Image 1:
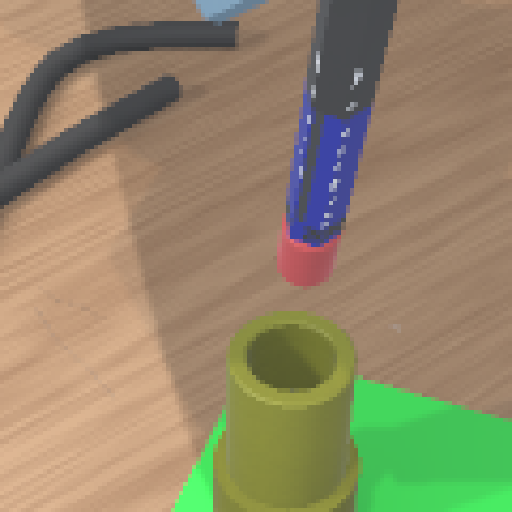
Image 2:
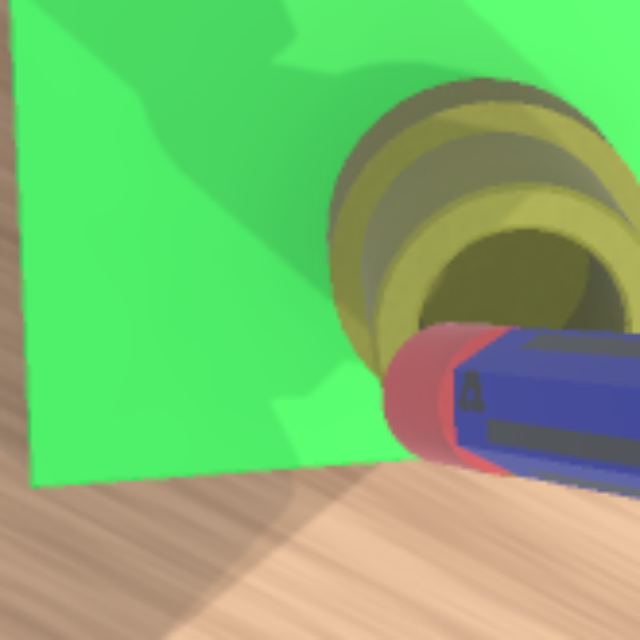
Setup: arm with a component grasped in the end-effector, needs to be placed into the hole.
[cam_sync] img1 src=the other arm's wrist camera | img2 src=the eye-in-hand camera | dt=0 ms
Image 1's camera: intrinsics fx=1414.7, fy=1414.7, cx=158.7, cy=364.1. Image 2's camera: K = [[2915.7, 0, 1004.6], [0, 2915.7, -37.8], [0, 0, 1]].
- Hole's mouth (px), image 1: [292, 355]
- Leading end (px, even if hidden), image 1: [304, 264]
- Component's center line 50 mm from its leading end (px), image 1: [352, 27]
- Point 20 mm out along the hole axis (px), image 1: [297, 247]
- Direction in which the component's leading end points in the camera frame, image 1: [0.00, 0.40, 0.92]
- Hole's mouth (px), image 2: [523, 331]
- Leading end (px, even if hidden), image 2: [443, 392]
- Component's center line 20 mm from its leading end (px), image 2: [577, 409]
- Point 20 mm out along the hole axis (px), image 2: [553, 407]
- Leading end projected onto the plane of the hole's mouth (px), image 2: [432, 347]
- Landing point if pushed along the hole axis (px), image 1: [300, 328]

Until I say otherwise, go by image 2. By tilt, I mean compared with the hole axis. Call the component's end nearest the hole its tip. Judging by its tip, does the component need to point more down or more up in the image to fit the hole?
up

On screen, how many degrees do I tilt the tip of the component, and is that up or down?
9°, up

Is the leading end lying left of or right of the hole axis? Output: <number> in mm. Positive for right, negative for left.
-5.2

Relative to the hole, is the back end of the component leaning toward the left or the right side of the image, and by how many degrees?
Toward the right side, 16 degrees

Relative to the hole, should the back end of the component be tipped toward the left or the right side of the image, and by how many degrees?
Toward the left side, 16 degrees
